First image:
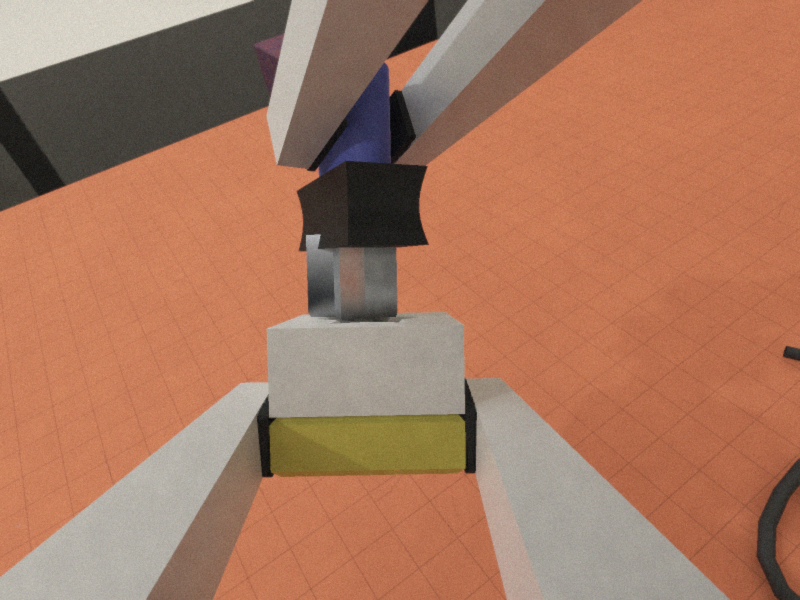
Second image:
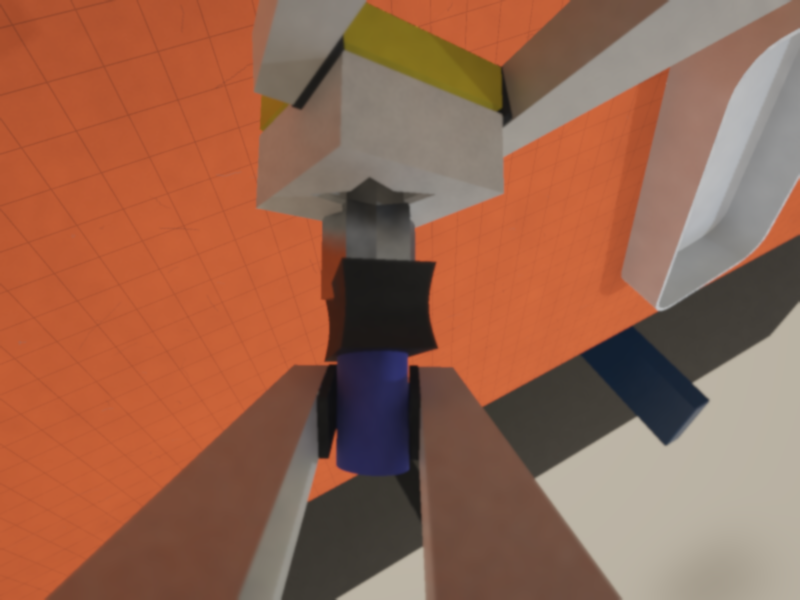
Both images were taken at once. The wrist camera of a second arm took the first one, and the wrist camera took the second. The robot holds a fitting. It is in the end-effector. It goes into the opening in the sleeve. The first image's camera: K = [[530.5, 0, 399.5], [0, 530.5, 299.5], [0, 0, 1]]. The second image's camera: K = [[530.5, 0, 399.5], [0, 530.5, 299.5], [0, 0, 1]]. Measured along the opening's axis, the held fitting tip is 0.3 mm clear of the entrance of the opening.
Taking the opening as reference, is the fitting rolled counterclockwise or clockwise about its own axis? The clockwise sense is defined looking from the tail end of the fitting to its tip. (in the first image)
counterclockwise

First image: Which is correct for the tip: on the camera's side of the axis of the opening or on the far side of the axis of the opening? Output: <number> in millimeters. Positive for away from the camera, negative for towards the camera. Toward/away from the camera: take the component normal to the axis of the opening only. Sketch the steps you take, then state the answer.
The first image: tip at [356, 315], opening at [370, 319]
The second image: tip at [371, 214], opening at [374, 201]
Let g be the gap along the axis, d the offset away from the first image's camera, and s the offset to the right in the first image
s ≈ -2.9 mm
In the first image it looks 0.8 mm out along the axis: 1.0 g + 0.08 d = 0.8
In the second image it looks -0.5 mm across the axis (right is positive): -0.47 d - 0.88 s = -0.5
Solving: g = 0.3 mm, d = 6.5 mm
Answer: 6.5

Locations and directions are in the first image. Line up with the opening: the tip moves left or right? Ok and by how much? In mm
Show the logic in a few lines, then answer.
Tip at [356, 315], opening at [370, 319]
Gap along the axis ≈ 0.3 mm
Pushed straight in, it lands at [356, 317]
Its miss has a component of 13.7 px left
Scale that way ≈ 4.78 px/mm
Offset = 13.7 / 4.78 = 2.9 mm
Answer: 2.9 mm right

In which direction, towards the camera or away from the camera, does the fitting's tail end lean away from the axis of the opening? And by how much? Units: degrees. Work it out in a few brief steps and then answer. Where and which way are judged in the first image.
Tip at [356, 315]
30 mm back along its center line: [353, 174]
If it were straight, that would be at [353, 175]
The difference has a component of 0.7 px towards the camera
At about 0.92 px/mm, that's 0.7 / 0.92 = 0.8 mm
Its tail end leans asin(0.8 / 30) = 2° that way, so its tip points away from the camera
Answer: 2 deg towards

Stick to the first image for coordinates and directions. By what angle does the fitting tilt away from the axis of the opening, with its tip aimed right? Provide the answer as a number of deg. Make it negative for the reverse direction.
0
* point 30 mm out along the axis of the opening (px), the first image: [367, 170]
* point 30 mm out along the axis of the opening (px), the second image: [371, 359]
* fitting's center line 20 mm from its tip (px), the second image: [371, 311]
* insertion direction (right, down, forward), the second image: [0.01, -0.99, 0.15]
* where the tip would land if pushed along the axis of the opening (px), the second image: [371, 212]

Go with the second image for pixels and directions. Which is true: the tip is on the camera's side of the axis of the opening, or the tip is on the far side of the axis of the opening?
far side

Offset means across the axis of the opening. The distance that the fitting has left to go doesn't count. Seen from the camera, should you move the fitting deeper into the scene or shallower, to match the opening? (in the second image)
Shallower

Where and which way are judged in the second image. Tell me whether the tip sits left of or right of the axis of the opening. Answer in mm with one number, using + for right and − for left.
-0.4
